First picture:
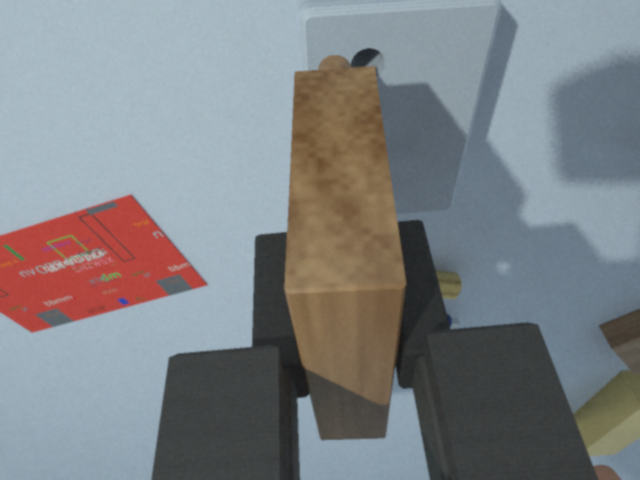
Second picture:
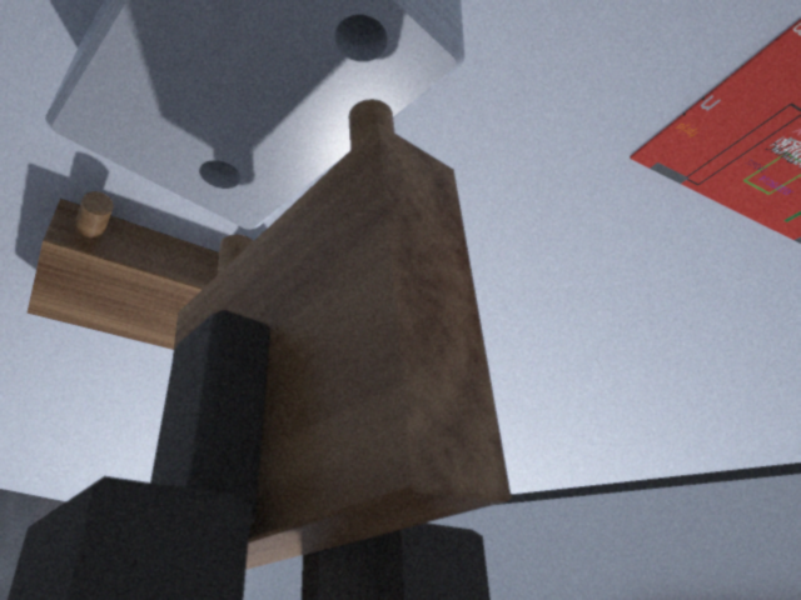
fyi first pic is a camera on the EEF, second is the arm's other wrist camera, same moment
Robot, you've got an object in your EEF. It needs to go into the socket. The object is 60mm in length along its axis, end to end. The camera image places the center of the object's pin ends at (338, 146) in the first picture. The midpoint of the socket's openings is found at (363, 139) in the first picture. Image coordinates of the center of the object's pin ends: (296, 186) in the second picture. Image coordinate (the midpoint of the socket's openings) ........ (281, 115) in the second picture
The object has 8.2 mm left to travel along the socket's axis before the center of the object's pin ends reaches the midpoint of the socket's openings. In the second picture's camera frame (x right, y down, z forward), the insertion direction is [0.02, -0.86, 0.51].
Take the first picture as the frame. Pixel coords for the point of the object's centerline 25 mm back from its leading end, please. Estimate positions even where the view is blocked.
(342, 225)

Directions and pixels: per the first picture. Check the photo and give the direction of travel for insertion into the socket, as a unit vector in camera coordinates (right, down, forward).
[-0.09, -0.74, 0.67]

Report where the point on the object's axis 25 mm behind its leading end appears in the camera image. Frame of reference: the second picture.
(295, 308)

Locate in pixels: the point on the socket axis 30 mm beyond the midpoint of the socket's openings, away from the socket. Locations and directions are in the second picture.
(257, 258)

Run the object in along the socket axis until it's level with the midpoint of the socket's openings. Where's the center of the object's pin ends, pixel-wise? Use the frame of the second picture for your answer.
(300, 152)

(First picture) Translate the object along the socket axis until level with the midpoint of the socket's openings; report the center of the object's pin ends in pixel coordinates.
(334, 126)

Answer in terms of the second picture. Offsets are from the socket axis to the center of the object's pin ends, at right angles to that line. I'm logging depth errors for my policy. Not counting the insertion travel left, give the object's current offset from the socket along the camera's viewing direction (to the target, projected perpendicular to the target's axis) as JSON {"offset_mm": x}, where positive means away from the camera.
{"offset_mm": 7.8}

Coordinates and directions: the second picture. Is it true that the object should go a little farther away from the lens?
No

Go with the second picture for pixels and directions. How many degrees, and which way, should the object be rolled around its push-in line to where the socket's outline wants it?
3° clockwise.

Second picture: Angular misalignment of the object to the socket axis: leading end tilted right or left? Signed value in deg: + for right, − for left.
-6

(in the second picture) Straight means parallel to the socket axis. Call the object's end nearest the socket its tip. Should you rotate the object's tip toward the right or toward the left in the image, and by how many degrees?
Toward the right, 6°
